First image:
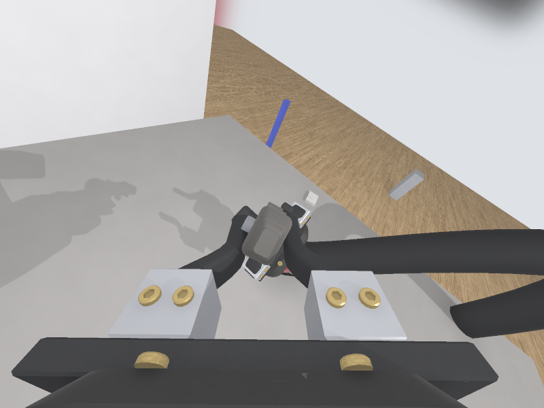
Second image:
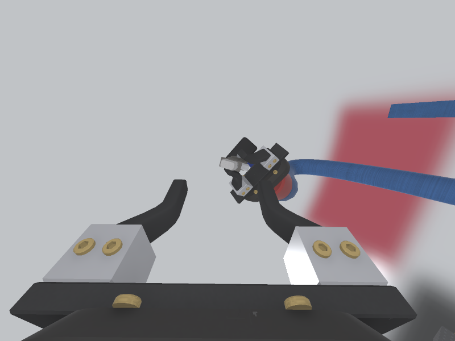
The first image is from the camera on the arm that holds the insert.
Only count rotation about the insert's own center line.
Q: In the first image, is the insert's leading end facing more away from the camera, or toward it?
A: Away
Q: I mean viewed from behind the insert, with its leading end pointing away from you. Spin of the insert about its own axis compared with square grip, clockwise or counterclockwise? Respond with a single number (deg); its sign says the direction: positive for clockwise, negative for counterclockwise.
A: 27
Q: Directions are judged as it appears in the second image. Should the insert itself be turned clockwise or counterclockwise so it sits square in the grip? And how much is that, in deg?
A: Clockwise, 27 degrees
